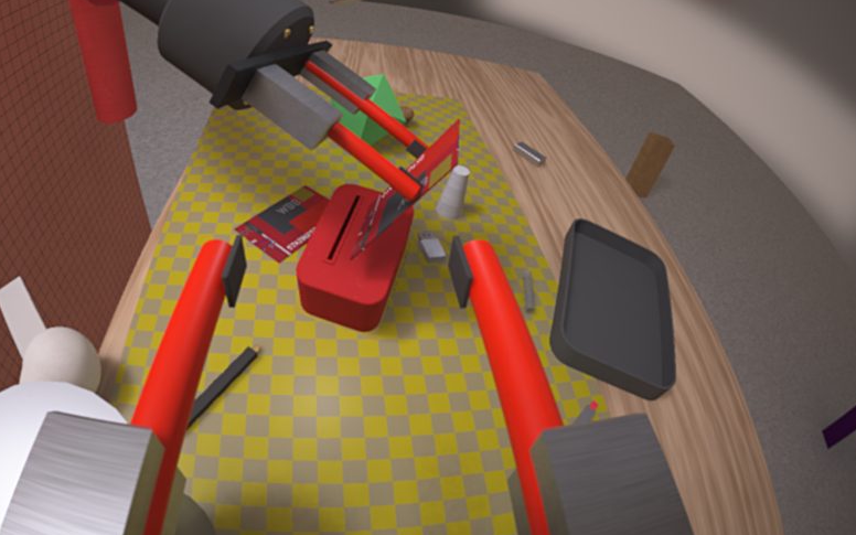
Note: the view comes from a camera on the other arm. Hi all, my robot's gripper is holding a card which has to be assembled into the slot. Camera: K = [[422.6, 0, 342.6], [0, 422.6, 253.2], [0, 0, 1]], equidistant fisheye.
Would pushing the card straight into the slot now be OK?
Not yet. Swing the card's rear end 32 degrees left and 7 degrees toward the camera, pivoting on its tip. Shift the card 10.1 mm left and 11.8 mm away from the camera. Then slide it straight in.

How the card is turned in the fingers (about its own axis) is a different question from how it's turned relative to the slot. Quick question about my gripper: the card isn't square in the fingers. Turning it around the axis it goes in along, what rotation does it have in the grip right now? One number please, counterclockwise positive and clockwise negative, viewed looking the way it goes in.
7°

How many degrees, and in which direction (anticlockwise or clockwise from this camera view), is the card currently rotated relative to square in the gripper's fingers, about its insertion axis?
7°, anticlockwise
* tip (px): (360, 231)
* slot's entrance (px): (344, 225)
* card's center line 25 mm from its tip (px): (385, 207)
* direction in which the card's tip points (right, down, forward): [-0.55, 0.51, 0.65]
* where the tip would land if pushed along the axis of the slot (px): (359, 241)
